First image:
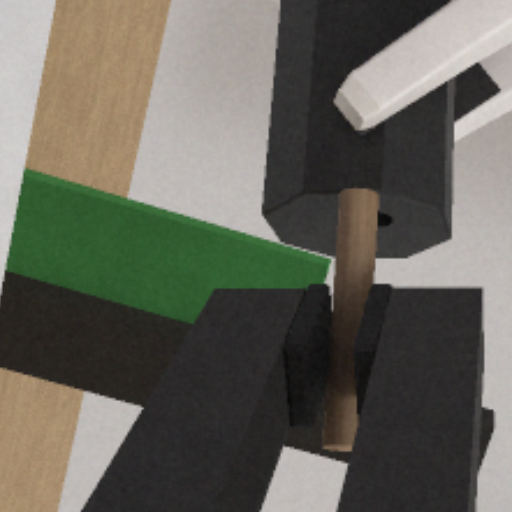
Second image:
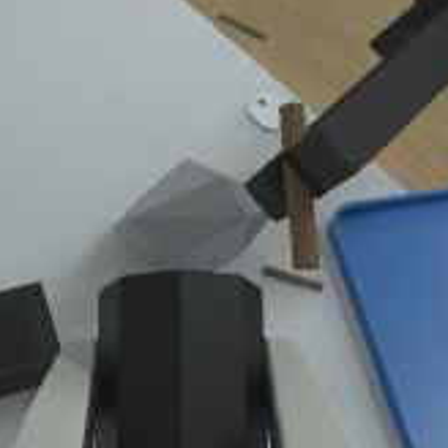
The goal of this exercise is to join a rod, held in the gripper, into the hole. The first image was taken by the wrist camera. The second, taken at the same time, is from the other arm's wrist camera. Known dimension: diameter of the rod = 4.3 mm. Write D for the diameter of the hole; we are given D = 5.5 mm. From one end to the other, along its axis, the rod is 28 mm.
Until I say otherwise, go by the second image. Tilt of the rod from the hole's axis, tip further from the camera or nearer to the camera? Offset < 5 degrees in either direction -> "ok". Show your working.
Tip at (306, 267)
20 mm back along its center line: (295, 151)
If it were straight, that would be at (300, 151)
The difference has a component of 0.2 px nearer to the camera
At about 2.08 px/mm, that's 0.2 / 2.08 = 0.1 mm
Its back end leans asin(0.1 / 20) = 0° that way
Answer: ok

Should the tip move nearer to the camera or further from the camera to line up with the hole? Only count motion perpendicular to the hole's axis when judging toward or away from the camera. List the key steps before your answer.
The second image: tip at (306, 267), hole at (204, 286)
The first image: tip at (359, 195), hole at (371, 219)
Let g be the gap along the axis, d the offset away from the second image's camera, and s the offset to the right in the second image
s ≈ 16.1 mm
In the second image it looks 2.8 mm out along the axis: 0.98 g - 0.22 d + 0.01 s = 2.8
In the first image it looks -1.5 mm across the axis (right is positive): -0.96 d + 0.28 s = -1.5
Solving: g = 4.1 mm, d = 6.3 mm
Answer: Nearer

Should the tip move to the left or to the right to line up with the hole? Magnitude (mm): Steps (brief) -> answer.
Tip at (306, 267), hole at (204, 286)
Gap along the axis ≈ 4.1 mm
Pushed straight in, it lands at (307, 292)
Its miss has a component of 103.0 px to the right
Scale that way ≈ 6.41 px/mm
Offset = 103.0 / 6.41 = 16.1 mm
Answer: Left, 16.1 mm

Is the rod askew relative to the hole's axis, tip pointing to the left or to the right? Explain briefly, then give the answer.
Tip at (306, 267)
20 mm back along its center line: (295, 151)
If it were straight, that would be at (300, 151)
The difference has a component of 4.9 px to the left
At about 6.01 px/mm, that's 4.9 / 6.01 = 0.8 mm
Its back end leans asin(0.8 / 20) = 2° that way, so its tip points to the right
Answer: Right
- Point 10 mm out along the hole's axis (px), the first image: (367, 294)
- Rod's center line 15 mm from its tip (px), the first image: (351, 325)
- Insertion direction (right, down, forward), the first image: [0.00, -0.93, 0.36]
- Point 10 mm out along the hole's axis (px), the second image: (203, 224)
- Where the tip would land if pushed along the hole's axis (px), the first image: (361, 161)
